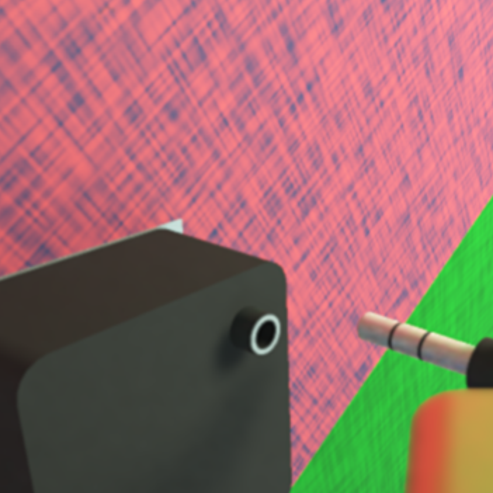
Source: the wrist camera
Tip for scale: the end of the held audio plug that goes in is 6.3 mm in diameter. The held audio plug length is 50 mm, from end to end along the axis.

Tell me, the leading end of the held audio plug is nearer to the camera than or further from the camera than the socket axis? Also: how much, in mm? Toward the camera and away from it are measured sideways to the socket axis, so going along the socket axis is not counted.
15.4 mm further

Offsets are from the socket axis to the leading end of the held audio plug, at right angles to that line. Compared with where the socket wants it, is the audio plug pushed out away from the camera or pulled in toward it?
Pushed out

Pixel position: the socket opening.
(265, 334)

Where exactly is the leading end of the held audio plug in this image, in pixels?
(362, 324)

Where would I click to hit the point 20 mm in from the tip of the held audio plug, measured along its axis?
(438, 350)

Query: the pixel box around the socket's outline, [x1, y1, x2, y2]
[254, 319, 276, 349]

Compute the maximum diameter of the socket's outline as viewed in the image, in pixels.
32

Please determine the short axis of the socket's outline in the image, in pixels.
20

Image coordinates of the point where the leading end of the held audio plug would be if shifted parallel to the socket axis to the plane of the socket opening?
(319, 310)

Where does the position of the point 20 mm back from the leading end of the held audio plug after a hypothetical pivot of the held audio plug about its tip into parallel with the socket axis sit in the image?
(438, 350)
